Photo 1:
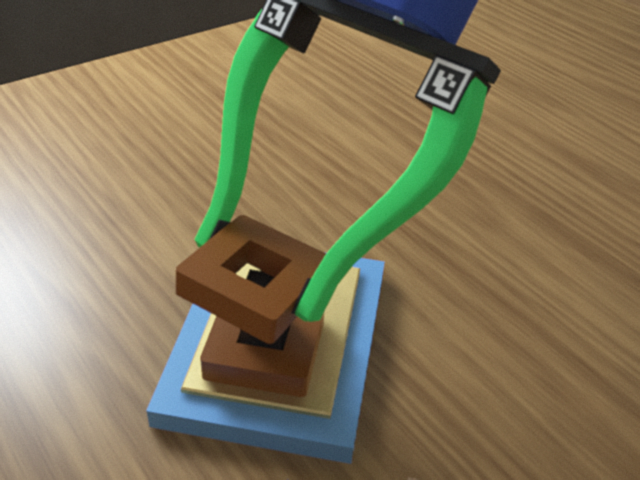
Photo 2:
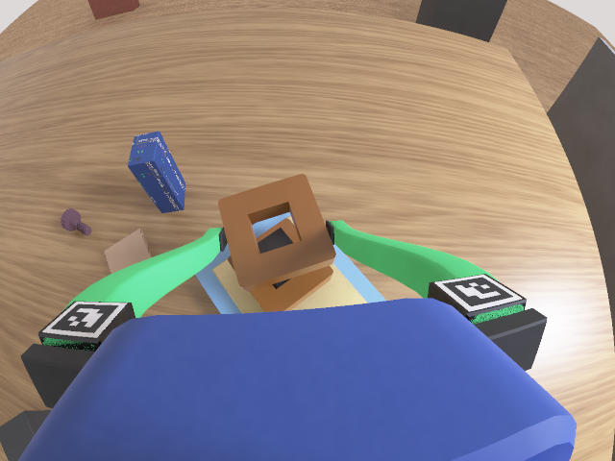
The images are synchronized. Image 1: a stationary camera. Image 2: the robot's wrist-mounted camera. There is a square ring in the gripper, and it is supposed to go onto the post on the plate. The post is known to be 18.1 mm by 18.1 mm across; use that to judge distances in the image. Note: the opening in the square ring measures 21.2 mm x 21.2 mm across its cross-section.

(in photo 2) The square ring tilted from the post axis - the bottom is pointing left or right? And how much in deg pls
3 degrees right
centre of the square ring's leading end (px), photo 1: [254, 287]

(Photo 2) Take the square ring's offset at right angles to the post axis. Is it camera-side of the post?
No.

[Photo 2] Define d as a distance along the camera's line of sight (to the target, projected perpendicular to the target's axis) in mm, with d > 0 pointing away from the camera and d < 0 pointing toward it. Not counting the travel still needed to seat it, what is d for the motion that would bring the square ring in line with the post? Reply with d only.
-6
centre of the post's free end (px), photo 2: [276, 249]
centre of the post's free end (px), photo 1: [264, 286]

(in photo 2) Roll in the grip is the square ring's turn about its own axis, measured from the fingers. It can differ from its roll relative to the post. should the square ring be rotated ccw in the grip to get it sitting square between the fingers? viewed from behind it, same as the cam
no

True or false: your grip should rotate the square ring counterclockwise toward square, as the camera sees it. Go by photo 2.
False
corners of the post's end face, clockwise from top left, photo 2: [252, 246], [280, 227], [301, 251], [273, 272]

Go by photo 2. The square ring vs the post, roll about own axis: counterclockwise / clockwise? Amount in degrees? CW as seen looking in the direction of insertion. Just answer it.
20 degrees clockwise

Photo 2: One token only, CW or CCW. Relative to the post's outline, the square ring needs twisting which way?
CCW
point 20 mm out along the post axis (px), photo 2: [274, 232]
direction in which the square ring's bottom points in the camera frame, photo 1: [-0.14, 0.78, 0.62]
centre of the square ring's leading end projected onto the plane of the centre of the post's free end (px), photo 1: [254, 292]
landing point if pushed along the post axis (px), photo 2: [276, 238]
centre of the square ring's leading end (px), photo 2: [276, 236]

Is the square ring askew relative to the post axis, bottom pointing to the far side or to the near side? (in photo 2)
far side

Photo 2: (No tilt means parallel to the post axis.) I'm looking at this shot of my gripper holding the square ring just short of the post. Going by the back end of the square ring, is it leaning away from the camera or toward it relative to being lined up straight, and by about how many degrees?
Toward the camera, 5°
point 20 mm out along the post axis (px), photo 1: [264, 251]
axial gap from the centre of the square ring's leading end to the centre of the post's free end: 3 mm
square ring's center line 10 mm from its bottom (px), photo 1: [256, 269]

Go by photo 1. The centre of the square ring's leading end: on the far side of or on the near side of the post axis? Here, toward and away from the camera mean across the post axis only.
near side
